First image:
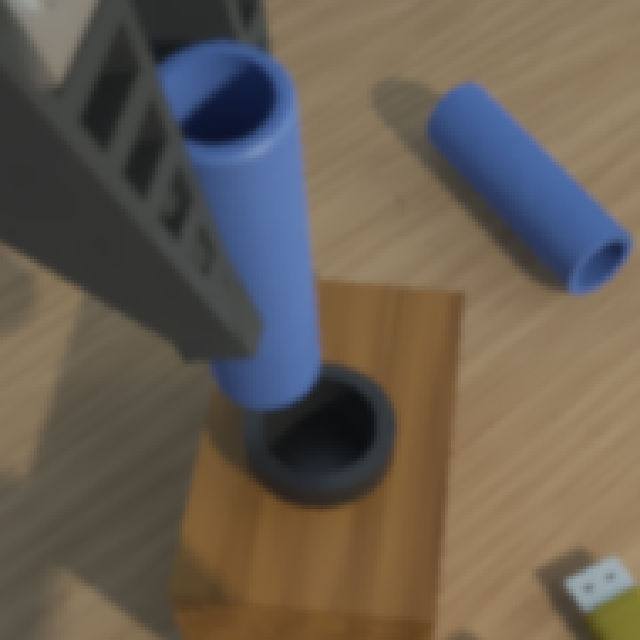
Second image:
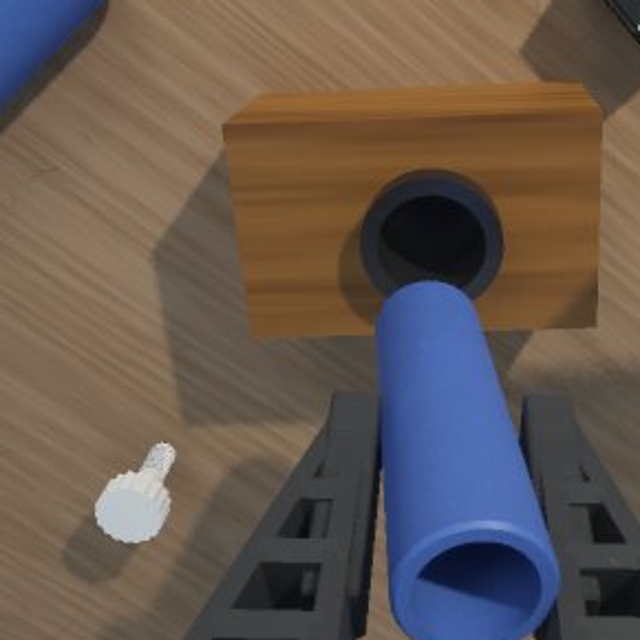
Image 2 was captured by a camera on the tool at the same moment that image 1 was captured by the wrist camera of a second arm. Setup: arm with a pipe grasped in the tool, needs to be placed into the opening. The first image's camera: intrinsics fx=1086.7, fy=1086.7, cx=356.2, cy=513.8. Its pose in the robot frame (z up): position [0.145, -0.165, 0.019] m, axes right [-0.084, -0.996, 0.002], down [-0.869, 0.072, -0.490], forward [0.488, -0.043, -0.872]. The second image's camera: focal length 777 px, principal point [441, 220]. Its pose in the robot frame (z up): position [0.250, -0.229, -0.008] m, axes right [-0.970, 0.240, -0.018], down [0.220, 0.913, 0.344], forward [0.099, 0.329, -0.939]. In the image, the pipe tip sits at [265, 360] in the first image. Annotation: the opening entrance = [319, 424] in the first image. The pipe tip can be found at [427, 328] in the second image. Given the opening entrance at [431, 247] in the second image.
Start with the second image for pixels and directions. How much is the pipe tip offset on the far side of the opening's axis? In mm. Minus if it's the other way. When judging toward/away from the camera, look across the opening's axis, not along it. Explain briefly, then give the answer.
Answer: The second image: tip at [427, 328], opening at [431, 247]
The first image: tip at [265, 360], opening at [319, 424]
Let g be the gap along the axis, d the offset away from the second image's camera, and s the offset to the right in the second image
s ≈ 0.4 mm
In the second image it looks 16.5 mm out along the axis: 0.38 g + 0.93 d = 16.5
In the first image it looks 12.7 mm out along the axis: 0.56 g + 0.24 d - 0.79 s = 12.7
Solving: g = 19.0 mm, d = 10.0 mm
Answer: 10.0
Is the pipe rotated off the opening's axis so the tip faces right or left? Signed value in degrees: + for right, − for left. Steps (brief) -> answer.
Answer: Tip at [427, 328]
50 mm back along its center line: [457, 492]
If it were straight, that would be at [415, 493]
The difference has a component of 42.2 px right
At about 6.99 px/mm, that's 42.2 / 6.99 = 6.0 mm
Its back end leans asin(6.0 / 50) = 7° that way, so its tip points left
Answer: -7
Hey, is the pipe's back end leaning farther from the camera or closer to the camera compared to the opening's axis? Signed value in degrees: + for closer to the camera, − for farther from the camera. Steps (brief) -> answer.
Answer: Tip at [427, 328]
50 mm back along its center line: [457, 492]
If it were straight, that would be at [415, 493]
The difference has a component of 3.0 px closer to the camera
At about 5.72 px/mm, that's 3.0 / 5.72 = 0.5 mm
Its back end leans asin(0.5 / 50) = 1° that way, so its tip points farther from the camera
Answer: 1
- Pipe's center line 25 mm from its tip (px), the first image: [251, 285]
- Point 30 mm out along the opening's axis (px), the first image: [314, 332]
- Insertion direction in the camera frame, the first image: [0.00, 0.49, 0.87]
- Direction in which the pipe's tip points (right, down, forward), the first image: [0.02, 0.38, 0.92]
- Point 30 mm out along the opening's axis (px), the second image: [426, 308]
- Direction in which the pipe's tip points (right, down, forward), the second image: [-0.10, -0.34, 0.93]
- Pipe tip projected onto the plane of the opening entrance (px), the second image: [430, 288]
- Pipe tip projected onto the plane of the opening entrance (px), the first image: [271, 416]
